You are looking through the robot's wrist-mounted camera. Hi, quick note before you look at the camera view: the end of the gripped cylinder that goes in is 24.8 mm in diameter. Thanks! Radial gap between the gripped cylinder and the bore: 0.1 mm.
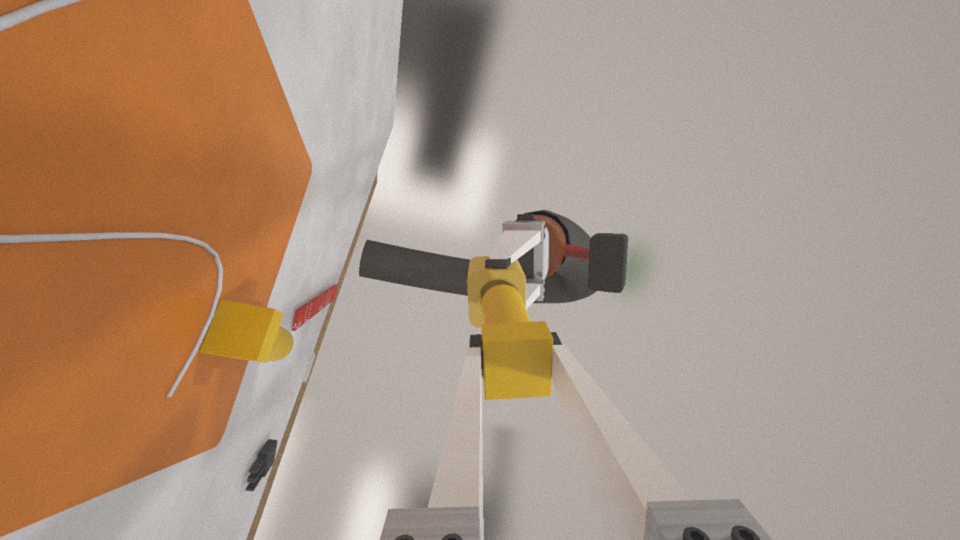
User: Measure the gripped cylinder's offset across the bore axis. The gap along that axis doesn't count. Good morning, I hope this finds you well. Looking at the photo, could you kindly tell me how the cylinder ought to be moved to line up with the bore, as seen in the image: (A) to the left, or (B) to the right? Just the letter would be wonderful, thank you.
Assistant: A
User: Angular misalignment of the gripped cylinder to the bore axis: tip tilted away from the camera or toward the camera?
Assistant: Toward
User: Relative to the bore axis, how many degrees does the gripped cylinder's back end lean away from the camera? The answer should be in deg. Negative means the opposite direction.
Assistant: +6
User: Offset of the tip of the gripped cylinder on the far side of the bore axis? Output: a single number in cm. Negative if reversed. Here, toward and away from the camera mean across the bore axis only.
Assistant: -0.22
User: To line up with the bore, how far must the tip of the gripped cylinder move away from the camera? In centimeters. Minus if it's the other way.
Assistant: +0.22
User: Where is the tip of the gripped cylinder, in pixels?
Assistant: [502, 303]
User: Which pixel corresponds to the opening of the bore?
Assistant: [498, 298]
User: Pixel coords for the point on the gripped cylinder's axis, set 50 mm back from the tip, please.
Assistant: [512, 346]
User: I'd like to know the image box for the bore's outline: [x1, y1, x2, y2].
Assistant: [479, 280, 516, 315]
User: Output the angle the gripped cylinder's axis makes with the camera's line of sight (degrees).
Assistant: 26 deg
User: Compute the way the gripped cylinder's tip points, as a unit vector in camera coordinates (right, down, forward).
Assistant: [-0.04, -0.33, 0.94]
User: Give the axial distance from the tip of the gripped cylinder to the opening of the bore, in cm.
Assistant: 1.75 cm
